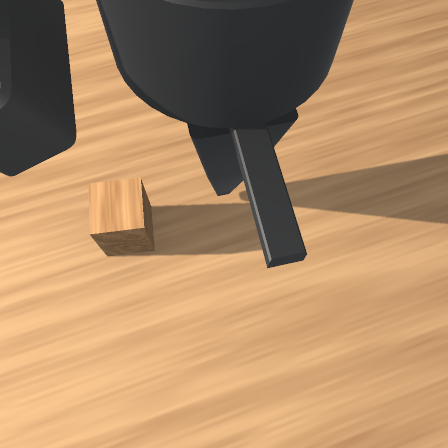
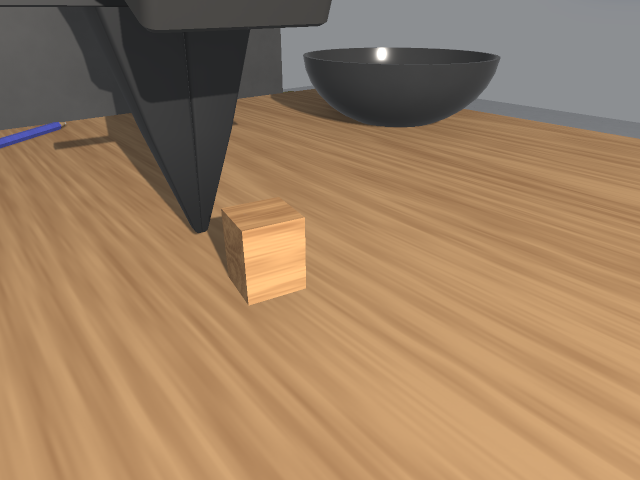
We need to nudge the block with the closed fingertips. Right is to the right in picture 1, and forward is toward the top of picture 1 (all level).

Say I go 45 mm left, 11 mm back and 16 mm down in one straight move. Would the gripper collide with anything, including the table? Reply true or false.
true
